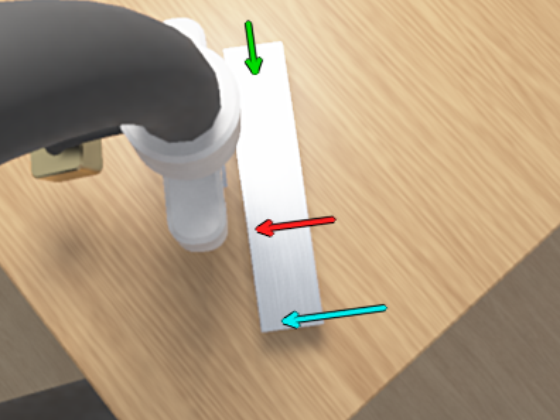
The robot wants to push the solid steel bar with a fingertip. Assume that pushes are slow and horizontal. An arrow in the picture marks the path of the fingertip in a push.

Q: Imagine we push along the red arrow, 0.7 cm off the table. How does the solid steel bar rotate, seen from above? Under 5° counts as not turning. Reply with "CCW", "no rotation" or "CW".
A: CW
